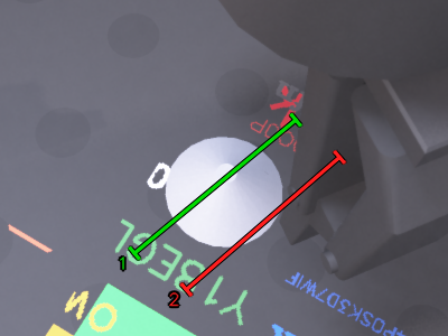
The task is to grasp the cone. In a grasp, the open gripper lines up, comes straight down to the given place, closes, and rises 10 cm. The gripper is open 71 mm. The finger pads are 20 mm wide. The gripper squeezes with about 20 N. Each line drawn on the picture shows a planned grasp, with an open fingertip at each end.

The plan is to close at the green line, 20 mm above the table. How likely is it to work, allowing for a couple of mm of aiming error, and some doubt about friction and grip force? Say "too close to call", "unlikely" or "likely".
unlikely
